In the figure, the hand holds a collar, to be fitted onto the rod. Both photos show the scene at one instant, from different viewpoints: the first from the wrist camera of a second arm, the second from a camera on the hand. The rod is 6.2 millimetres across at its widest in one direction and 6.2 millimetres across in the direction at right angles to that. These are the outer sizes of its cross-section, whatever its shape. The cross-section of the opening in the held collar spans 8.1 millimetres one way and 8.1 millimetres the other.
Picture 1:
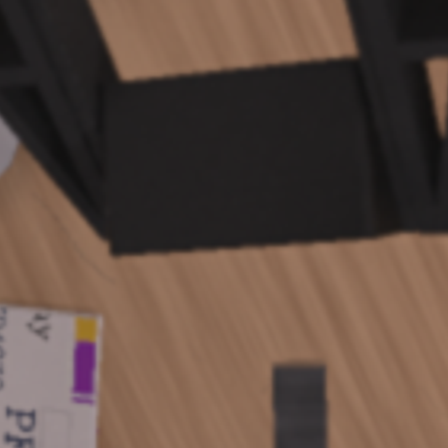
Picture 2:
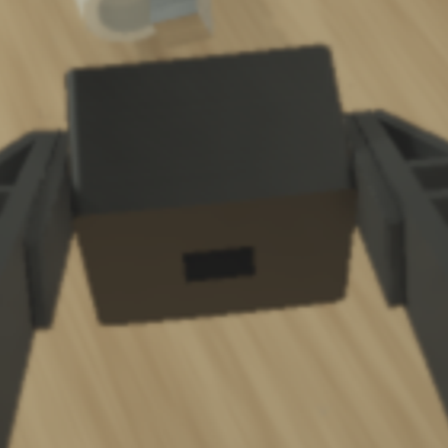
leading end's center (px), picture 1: (278, 242)
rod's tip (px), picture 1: (298, 363)
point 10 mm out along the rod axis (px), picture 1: (295, 277)
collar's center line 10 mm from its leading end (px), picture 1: (272, 155)
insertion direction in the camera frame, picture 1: [0.03, 1.00, -0.01]
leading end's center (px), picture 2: (202, 124)
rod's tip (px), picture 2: (182, 31)
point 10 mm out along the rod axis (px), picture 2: (186, 98)
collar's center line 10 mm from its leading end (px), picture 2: (211, 196)
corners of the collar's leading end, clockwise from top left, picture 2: (62, 66), (331, 40), (323, 170), (89, 194)
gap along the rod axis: 14 mm
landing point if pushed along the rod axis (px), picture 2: (196, 28)
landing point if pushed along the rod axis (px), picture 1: (282, 363)

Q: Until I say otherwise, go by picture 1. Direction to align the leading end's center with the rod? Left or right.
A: right

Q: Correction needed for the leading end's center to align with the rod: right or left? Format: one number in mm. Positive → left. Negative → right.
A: -2

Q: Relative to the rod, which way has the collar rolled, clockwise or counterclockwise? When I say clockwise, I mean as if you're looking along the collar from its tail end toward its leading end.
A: clockwise

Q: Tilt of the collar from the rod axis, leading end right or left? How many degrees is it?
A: 3° right

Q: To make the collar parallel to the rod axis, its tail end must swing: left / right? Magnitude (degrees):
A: 3° right
